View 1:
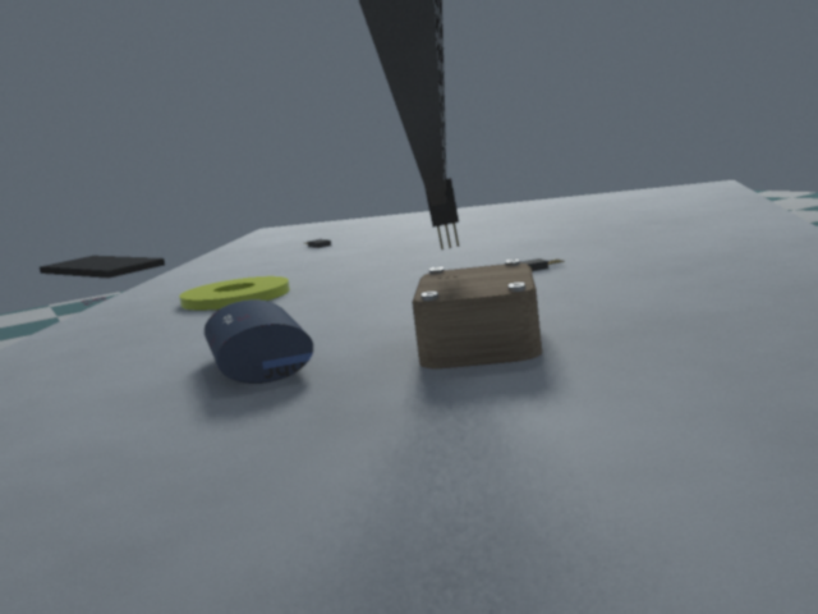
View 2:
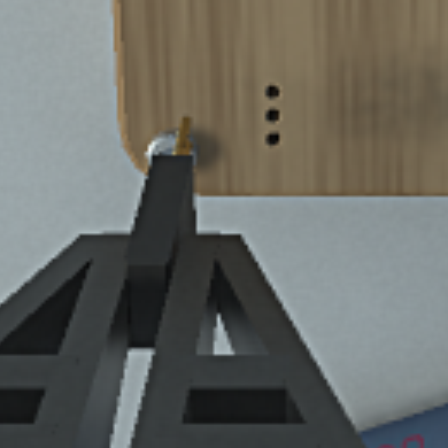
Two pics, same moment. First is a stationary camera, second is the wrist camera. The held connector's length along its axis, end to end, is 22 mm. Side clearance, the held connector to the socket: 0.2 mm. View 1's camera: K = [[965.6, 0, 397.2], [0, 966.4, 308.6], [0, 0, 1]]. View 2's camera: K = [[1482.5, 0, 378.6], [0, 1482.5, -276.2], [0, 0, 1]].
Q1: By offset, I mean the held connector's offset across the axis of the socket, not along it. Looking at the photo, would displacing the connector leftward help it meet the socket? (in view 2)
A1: No
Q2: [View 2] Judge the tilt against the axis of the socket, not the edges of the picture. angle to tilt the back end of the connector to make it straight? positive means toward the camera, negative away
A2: +4°
